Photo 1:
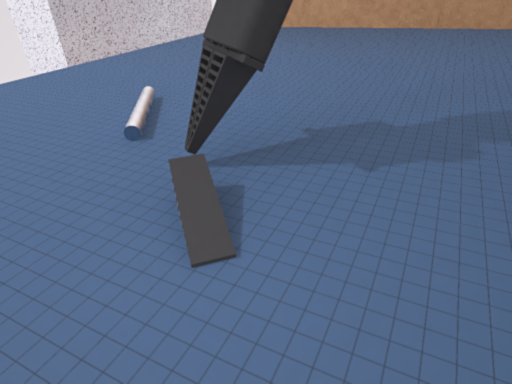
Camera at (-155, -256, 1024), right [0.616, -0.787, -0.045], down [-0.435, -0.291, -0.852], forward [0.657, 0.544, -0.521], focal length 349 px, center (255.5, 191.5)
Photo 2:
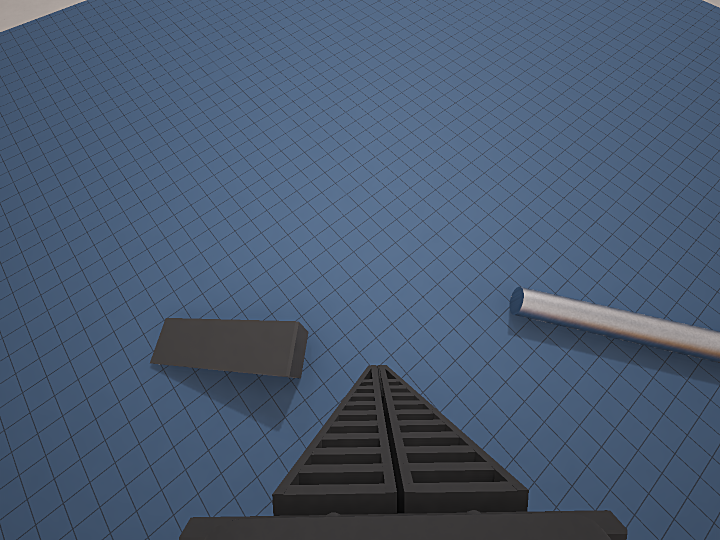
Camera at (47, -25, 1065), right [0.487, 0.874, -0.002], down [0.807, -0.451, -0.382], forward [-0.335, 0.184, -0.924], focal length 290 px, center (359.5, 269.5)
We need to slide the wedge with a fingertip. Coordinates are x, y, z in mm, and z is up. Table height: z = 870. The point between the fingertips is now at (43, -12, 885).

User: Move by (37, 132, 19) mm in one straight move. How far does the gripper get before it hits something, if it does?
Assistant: All the way
